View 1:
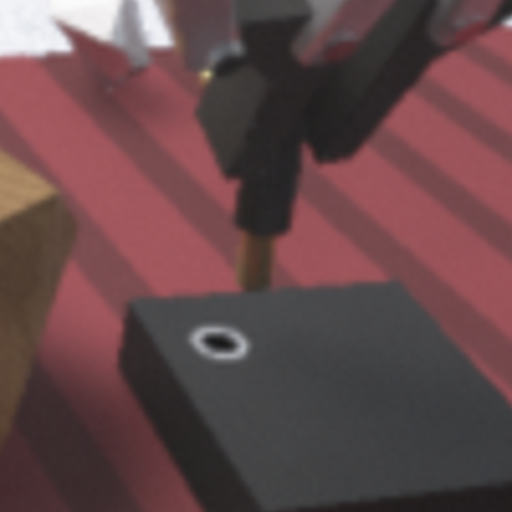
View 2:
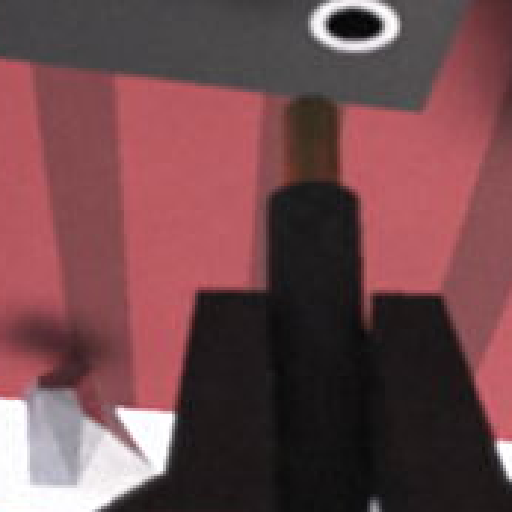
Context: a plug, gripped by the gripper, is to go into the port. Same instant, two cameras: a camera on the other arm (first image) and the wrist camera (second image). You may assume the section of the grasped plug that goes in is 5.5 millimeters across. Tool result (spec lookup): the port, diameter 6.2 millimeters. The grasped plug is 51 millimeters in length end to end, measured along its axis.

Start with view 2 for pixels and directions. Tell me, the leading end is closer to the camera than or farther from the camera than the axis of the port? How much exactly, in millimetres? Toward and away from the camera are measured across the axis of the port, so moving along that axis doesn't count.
farther, 0.1 mm

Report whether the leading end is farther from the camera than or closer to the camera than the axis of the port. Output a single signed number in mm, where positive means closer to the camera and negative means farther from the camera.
-0.1

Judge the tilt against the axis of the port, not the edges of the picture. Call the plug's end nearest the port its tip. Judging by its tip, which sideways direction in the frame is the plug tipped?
Left

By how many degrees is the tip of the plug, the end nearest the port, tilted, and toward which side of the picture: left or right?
4° to the left

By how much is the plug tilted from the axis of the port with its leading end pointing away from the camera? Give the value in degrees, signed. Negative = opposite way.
0

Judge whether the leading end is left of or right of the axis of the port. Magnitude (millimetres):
left, 3.9 mm

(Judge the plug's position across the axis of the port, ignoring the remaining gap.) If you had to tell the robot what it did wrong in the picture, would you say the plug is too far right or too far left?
I'd say it's too far left.

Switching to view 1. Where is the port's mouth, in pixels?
[219, 343]

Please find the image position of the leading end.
[251, 285]

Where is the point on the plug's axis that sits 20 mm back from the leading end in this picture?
[270, 168]

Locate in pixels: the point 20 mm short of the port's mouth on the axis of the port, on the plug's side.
[243, 229]

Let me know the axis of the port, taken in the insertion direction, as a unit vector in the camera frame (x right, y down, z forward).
[-0.11, 0.84, 0.53]

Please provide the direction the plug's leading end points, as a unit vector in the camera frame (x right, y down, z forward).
[-0.06, 0.83, 0.56]

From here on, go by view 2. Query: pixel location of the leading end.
[310, 105]

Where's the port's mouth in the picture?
[354, 24]

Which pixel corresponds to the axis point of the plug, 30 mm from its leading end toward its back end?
[318, 398]

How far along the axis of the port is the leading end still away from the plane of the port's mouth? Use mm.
9.7 mm

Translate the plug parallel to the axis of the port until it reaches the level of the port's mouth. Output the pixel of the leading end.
[315, 23]

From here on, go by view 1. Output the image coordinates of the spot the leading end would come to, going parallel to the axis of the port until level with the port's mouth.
[240, 338]
